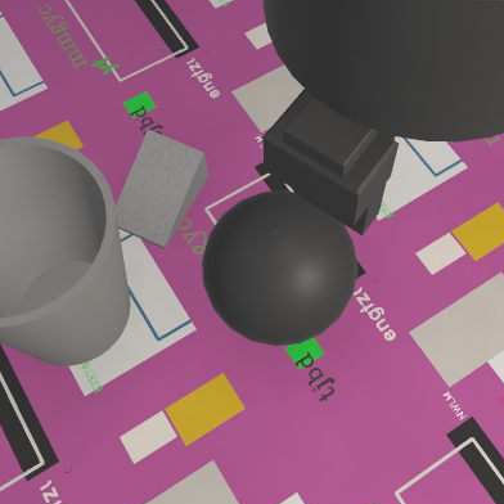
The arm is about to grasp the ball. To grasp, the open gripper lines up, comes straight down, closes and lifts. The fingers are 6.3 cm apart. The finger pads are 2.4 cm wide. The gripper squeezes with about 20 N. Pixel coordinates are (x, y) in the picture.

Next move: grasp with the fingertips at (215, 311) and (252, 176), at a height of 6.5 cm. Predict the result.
It slips out as the fingers close.
